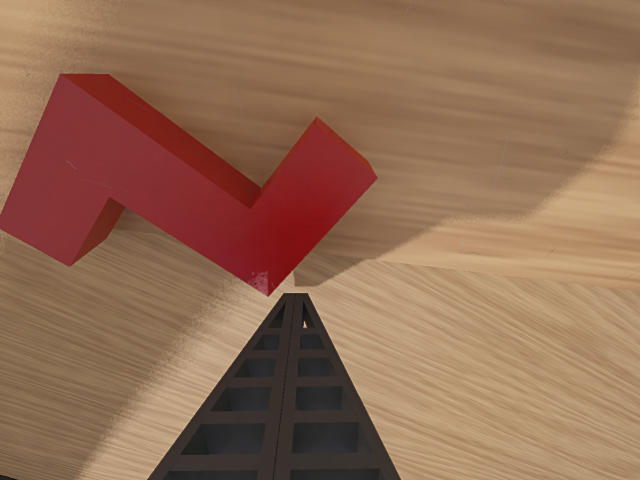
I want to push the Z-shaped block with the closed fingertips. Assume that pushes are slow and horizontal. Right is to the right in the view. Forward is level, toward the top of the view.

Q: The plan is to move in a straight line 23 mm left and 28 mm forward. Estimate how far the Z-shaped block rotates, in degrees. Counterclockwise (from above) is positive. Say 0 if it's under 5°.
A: 0

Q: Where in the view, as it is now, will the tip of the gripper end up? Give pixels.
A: [233, 243]
